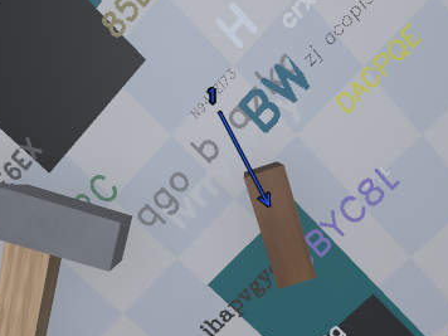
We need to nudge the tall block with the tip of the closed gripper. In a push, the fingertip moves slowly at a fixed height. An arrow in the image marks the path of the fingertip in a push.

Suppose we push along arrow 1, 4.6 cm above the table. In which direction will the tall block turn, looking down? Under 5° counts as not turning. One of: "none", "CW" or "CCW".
none
